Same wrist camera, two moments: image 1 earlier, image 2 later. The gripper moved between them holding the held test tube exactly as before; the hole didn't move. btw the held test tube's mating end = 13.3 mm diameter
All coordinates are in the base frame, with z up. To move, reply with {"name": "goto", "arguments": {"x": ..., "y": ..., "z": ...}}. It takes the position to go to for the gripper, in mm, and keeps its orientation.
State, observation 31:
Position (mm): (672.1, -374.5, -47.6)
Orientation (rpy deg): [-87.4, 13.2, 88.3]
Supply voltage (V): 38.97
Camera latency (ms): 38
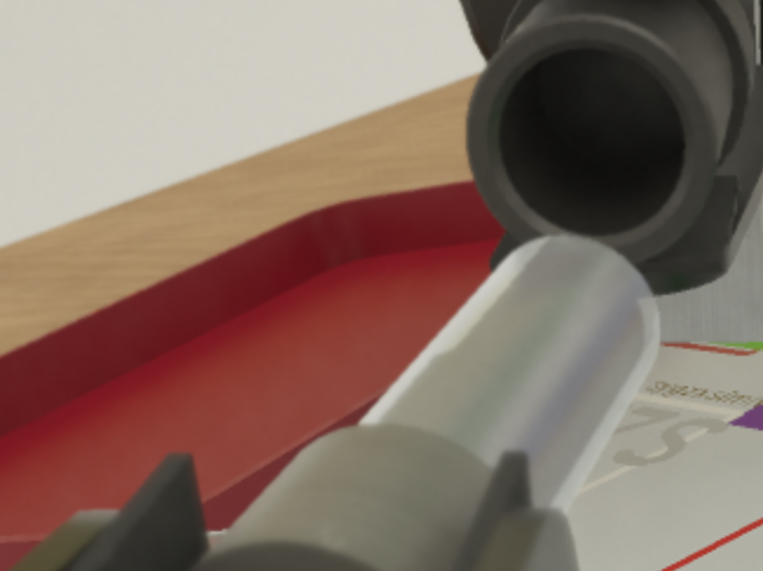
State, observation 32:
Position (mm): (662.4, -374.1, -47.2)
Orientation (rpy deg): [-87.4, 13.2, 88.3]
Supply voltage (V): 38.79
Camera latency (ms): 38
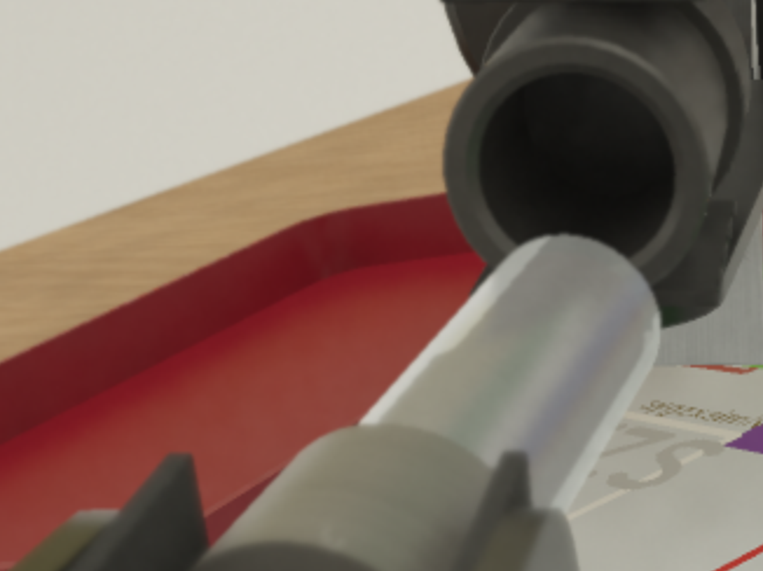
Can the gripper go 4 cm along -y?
{"name": "goto", "arguments": {"x": 662.4, "y": -414.1, "z": -47.2}}
